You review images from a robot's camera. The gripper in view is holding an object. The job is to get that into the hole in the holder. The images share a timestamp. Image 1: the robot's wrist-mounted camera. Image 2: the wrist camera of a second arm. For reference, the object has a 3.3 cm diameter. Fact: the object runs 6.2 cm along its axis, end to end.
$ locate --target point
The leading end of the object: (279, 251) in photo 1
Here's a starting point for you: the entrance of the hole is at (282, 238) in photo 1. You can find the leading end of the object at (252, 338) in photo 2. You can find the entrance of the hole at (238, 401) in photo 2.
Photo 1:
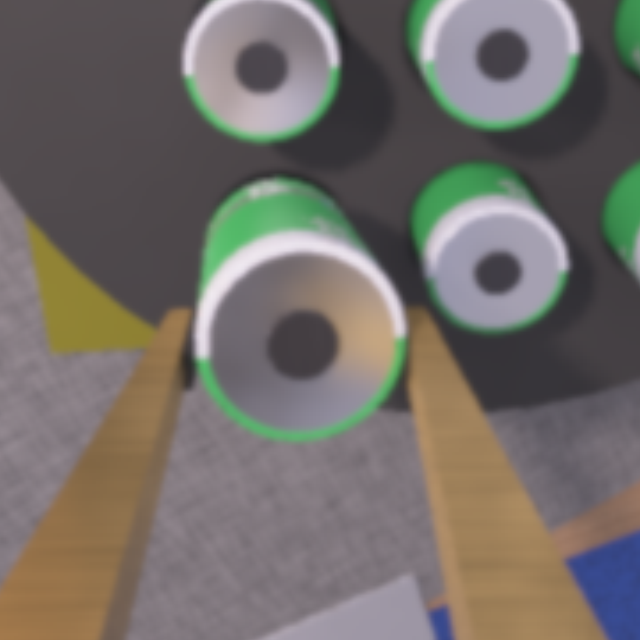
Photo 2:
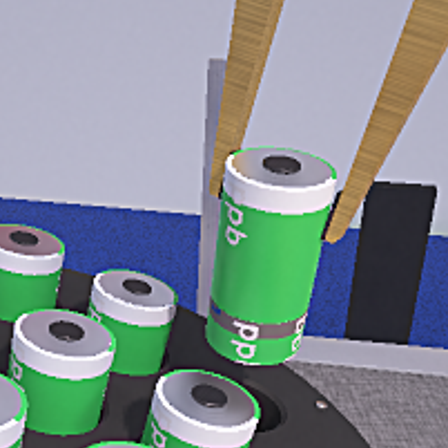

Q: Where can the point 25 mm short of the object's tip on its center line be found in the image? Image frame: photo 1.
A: (286, 281)
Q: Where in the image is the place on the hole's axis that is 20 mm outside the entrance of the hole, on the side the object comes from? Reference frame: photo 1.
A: (279, 271)
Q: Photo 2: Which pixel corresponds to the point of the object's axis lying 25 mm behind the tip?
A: (263, 274)
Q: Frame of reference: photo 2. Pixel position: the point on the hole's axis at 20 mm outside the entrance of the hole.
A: (254, 356)
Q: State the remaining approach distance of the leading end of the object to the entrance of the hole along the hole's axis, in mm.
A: 31.4 mm
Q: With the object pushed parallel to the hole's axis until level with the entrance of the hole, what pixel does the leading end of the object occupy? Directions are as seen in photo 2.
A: (227, 411)
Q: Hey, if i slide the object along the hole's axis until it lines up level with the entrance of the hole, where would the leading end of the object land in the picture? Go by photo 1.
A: (283, 202)
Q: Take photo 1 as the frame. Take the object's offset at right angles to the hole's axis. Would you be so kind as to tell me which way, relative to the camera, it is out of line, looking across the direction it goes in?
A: Toward the camera
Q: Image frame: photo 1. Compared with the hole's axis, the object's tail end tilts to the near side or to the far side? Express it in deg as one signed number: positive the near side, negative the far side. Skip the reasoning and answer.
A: 11
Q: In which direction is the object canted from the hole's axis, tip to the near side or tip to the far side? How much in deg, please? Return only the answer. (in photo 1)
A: 11° to the far side
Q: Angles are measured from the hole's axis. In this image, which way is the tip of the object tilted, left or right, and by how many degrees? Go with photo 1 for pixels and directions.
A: Left, 5 degrees
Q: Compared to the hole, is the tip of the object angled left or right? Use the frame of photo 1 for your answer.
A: Left.
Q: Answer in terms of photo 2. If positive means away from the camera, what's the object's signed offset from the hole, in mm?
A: -10.0 mm
